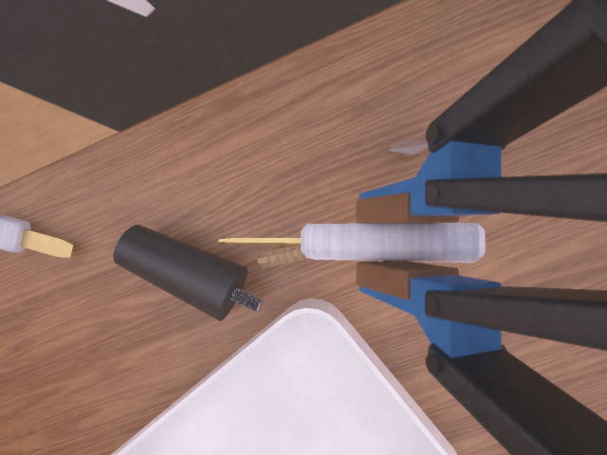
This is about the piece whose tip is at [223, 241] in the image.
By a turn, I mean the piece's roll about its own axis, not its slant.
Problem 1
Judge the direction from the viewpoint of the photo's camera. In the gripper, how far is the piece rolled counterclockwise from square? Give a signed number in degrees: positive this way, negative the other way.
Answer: -8
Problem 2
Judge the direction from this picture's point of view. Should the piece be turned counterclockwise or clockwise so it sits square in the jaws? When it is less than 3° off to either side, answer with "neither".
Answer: Counterclockwise
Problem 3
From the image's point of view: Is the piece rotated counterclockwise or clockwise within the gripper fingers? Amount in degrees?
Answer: Clockwise, 8°
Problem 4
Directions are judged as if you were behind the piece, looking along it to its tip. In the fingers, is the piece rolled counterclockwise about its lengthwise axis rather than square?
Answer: No
